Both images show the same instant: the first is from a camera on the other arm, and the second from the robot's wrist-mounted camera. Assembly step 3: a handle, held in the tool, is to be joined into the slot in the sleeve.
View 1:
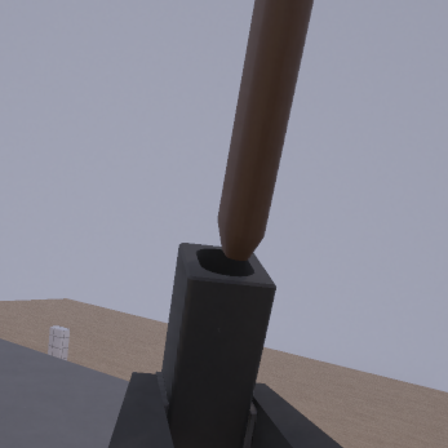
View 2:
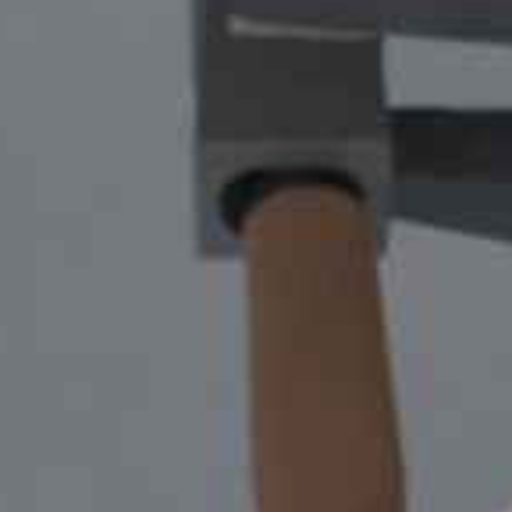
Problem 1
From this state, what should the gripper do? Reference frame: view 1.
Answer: Move the handle 0.14 cm left and 0.10 cm away from the camera. Then push it straight in.
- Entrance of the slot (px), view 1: (224,261)
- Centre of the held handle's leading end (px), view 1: (235,253)
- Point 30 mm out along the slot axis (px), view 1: (261,44)
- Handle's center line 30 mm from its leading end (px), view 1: (277,29)
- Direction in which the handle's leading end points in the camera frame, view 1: [-0.12, 0.89, 0.44]
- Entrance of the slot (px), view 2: (292,205)
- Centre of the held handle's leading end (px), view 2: (306,204)
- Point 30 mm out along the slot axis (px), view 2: (297,396)
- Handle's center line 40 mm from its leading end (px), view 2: (328,477)
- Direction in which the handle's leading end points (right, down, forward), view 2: [0.00, -0.69, 0.72]
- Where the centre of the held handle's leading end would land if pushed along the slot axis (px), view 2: (305,194)
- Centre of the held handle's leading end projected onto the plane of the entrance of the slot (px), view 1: (232,264)
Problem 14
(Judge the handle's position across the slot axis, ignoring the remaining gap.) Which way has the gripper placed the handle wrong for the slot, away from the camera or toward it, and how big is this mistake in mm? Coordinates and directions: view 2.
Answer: Toward the camera, 1.1 mm.
